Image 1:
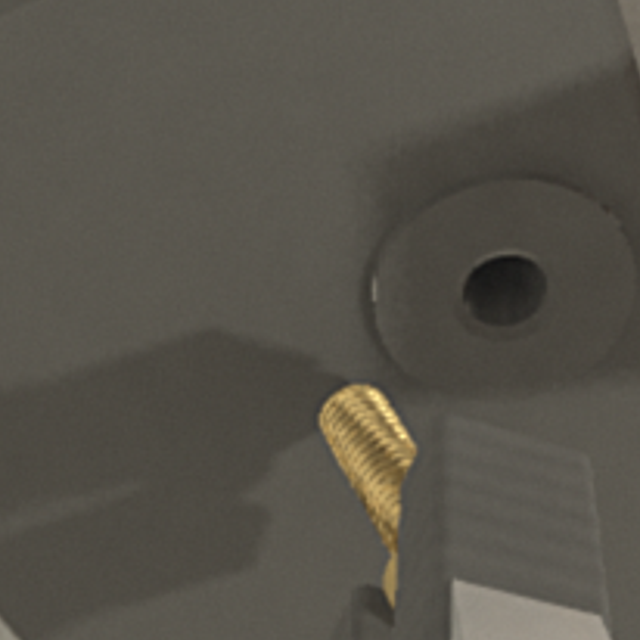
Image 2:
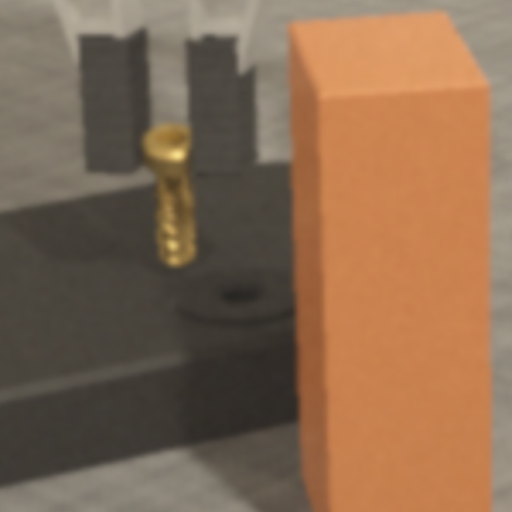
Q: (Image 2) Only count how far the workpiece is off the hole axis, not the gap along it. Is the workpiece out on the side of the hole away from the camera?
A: Yes

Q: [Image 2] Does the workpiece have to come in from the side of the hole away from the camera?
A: Yes

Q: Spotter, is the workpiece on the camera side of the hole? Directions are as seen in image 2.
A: No

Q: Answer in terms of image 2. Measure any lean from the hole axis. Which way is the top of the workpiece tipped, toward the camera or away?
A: toward

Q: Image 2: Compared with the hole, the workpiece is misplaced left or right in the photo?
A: Left

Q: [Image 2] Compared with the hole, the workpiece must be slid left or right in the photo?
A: Right
